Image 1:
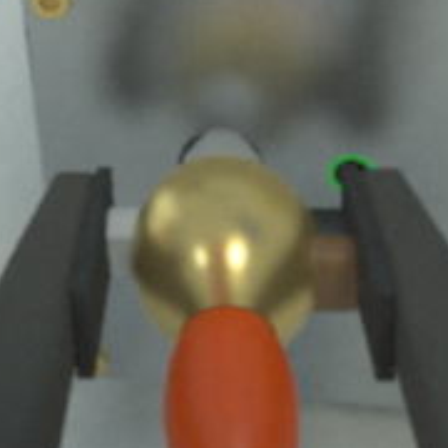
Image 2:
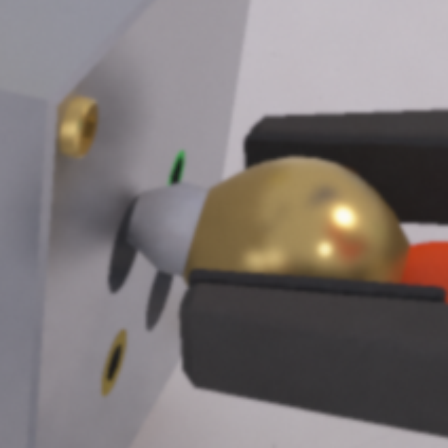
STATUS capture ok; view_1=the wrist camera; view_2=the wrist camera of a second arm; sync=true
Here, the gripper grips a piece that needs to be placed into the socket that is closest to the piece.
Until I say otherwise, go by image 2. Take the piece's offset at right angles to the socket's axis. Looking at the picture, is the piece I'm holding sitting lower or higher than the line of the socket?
higher
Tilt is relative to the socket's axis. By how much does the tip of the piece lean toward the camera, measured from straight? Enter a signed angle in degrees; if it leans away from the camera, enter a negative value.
7.7°
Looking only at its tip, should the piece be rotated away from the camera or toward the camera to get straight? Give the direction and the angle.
Away from the camera, 7.7°
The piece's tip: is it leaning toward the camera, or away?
toward
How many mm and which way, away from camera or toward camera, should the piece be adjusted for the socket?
2 mm away from the camera.
